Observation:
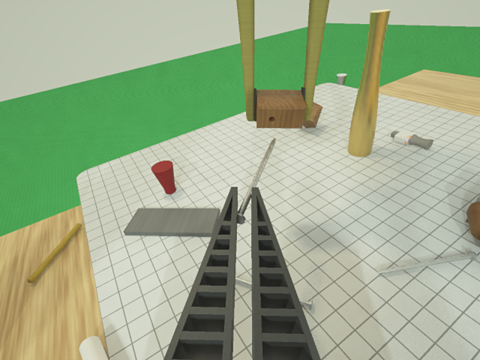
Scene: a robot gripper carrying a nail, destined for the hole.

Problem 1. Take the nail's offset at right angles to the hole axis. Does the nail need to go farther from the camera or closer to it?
Closer to the camera, by 5.5 mm.
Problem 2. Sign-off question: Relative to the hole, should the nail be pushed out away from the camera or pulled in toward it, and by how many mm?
In toward the camera, 5.5 mm
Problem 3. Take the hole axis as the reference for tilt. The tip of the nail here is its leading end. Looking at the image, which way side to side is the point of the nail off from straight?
Right
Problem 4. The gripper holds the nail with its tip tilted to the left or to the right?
The tip is tilted to the right.
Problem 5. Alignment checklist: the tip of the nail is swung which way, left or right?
right
